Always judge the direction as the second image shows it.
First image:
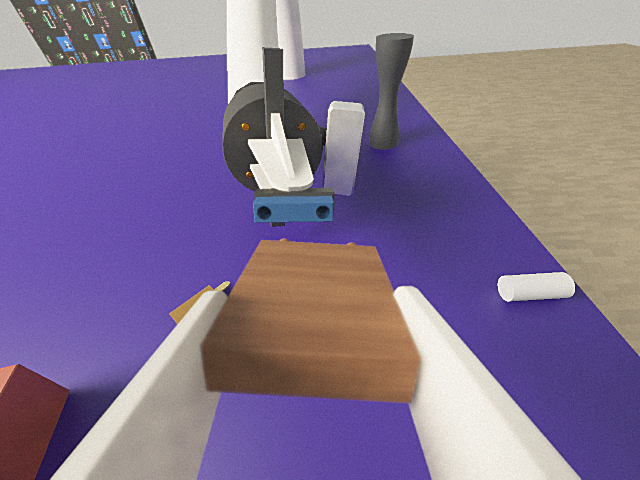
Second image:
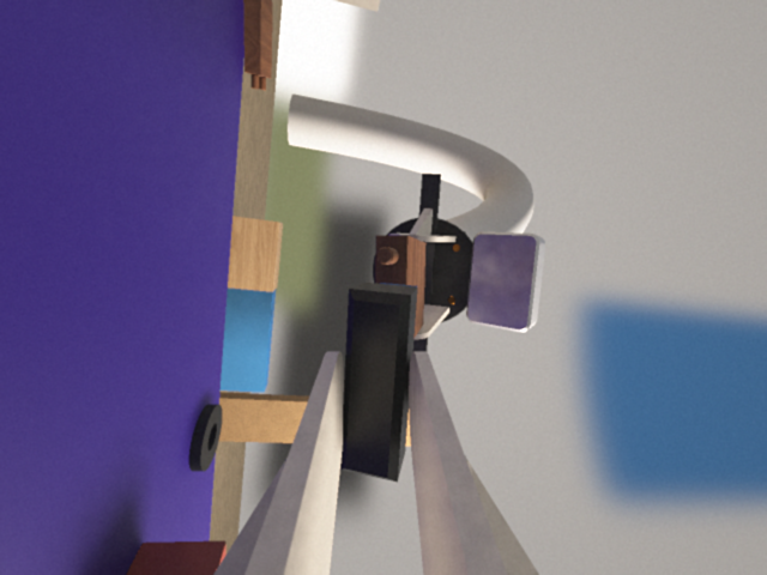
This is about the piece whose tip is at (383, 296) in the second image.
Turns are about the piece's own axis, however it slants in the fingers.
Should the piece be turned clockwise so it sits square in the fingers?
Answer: Yes
